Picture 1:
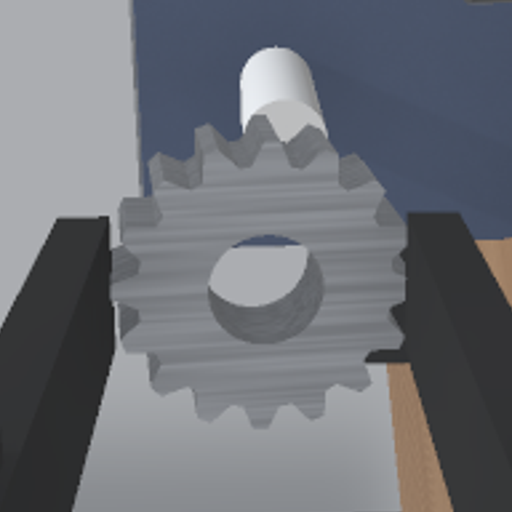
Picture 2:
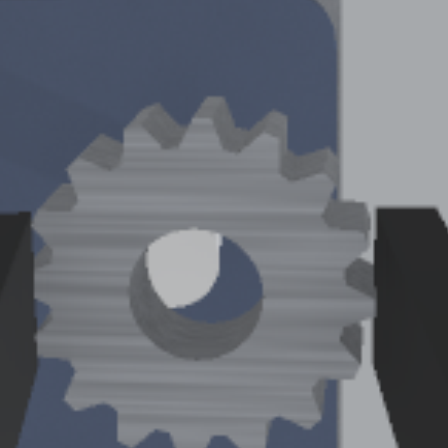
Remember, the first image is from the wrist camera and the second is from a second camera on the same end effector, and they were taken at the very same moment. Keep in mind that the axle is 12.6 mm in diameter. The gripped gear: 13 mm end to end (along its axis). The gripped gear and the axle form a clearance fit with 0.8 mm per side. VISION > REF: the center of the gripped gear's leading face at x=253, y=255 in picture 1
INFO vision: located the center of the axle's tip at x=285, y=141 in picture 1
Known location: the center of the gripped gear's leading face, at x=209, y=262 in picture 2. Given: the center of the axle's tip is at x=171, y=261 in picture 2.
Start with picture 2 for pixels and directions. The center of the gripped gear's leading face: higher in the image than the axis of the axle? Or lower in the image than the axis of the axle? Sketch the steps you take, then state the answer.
Leading end at x=209, y=262, axle at x=171, y=261
Gap along the axis ≈ 28.6 mm
Pushed straight on, it lands at x=211, y=203
Its miss has a component of 57.7 px up in the image
Scale that way ≈ 7.46 px/mm
Offset = 57.7 / 7.46 = 7.7 mm
Final answer: Higher
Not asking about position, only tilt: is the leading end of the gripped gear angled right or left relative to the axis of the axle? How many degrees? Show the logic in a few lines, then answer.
Leading end at x=209, y=262
10 mm back along its center line: x=198, y=287
If it were straight, that would be at x=208, y=287
The difference has a component of 9.7 px left
At about 9.44 px/mm, that's 9.7 / 9.44 = 1.0 mm
Its back end leans asin(1.0 / 10) = 6° that way, so its leading end points right
Final answer: 6° right
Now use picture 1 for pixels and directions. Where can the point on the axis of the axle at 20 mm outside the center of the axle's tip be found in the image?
x=291, y=179
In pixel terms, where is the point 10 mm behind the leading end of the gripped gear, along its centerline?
x=263, y=282
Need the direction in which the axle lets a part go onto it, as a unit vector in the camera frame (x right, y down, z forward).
[-0.01, -0.34, 0.94]
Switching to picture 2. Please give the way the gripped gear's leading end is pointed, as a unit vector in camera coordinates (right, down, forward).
[0.13, -0.26, 0.96]
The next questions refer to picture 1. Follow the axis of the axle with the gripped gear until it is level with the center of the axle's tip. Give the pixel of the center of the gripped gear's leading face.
x=250, y=191
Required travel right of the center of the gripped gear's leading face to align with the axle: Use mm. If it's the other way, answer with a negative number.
5.9
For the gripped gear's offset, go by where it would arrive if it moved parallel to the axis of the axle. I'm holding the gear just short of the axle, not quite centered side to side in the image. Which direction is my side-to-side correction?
Rightward.
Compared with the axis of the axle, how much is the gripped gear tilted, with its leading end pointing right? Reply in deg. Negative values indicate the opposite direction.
-6
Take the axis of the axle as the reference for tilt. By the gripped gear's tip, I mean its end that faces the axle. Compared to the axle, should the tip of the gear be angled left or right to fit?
Right.
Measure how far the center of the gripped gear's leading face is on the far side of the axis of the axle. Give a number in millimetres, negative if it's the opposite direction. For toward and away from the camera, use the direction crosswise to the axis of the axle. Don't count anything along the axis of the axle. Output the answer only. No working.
7.2
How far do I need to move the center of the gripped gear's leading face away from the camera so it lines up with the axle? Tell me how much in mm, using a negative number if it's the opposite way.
-7.2
